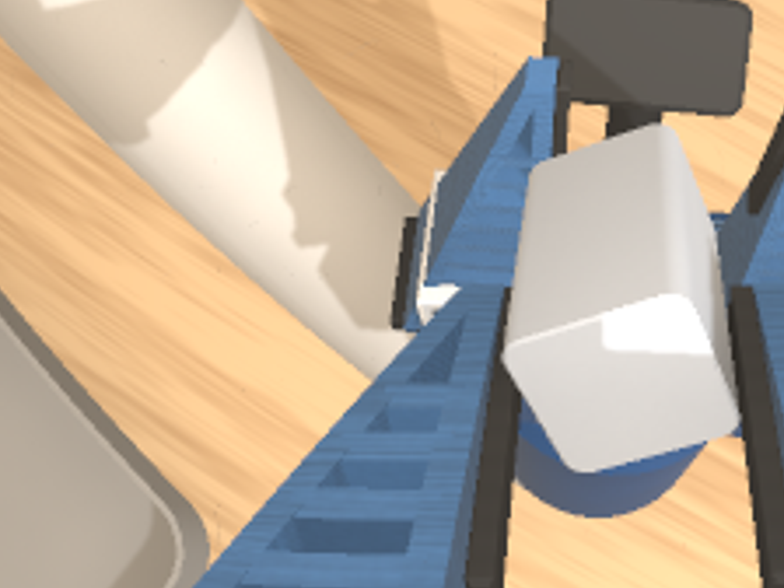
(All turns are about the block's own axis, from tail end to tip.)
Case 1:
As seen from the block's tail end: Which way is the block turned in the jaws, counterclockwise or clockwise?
counterclockwise
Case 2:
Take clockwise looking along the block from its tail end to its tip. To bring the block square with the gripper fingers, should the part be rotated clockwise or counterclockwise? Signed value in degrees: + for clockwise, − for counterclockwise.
20.3
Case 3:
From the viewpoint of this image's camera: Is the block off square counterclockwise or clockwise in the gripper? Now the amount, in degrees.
counterclockwise, 20.3°
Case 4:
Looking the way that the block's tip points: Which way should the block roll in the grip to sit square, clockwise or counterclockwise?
clockwise
